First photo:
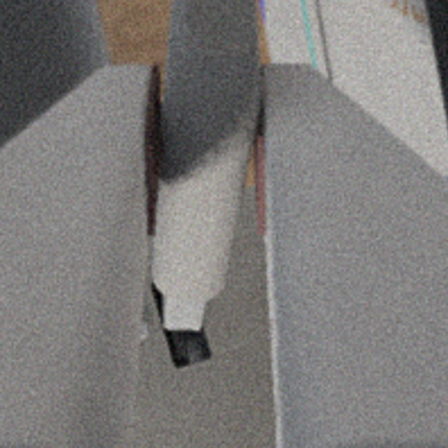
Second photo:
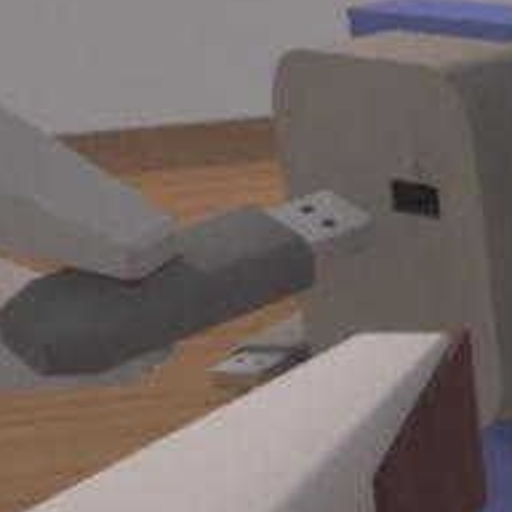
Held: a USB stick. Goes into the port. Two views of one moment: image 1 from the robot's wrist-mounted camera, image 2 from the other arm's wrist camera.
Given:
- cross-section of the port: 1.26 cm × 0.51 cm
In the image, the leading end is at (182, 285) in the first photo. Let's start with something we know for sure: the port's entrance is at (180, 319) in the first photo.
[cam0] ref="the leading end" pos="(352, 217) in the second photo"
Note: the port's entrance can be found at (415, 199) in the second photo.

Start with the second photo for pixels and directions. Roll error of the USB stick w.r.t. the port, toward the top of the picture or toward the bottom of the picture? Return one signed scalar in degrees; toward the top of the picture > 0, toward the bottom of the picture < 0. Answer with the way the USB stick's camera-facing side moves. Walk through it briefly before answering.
Across its leading end, its midline runs from (352, 203) to (353, 230)
Matched to the port, that would run from (349, 202) to (356, 231)
So it's rolled about 17° toward the bottom of the picture
=> -17
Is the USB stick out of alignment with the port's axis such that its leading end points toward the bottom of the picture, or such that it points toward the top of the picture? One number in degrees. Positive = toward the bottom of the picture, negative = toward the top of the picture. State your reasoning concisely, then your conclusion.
Leading end at (352, 217)
50 mm back along its center line: (24, 341)
If it were straight, that would be at (15, 302)
The difference has a component of 40.2 px toward the bottom of the picture
At about 7.73 px/mm, that's 40.2 / 7.73 = 5.2 mm
Its back end leans asin(5.2 / 50) = 6° that way, so its leading end points toward the top of the picture
=> -6
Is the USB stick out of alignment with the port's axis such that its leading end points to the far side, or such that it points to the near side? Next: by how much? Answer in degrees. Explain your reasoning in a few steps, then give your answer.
If it were straight, the USB stick would be seen about 60° from end-on
It's seen about 62° from end-on
Its back end leans 62 - 60 = 2° to the far side, so its leading end points to the near side
=> 2 degrees to the near side
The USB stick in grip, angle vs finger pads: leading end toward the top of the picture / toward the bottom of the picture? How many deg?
6 degrees up
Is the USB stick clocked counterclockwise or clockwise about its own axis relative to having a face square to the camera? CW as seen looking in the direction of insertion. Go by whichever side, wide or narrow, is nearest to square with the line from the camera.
Clockwise
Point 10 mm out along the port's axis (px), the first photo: (177, 282)
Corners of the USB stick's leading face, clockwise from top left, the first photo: (165, 242), (201, 243), (200, 331), (163, 329)
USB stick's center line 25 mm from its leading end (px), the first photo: (198, 166)
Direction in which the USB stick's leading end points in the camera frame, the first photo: [-0.07, 0.69, 0.72]
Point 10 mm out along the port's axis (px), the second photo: (356, 214)
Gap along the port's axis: 10.3 mm
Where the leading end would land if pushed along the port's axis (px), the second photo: (413, 201)
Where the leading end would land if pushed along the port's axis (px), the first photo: (185, 323)
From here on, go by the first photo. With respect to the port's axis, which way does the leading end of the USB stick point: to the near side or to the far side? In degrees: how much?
1 degree to the near side
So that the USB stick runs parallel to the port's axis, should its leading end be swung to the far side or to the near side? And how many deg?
1 degree to the far side
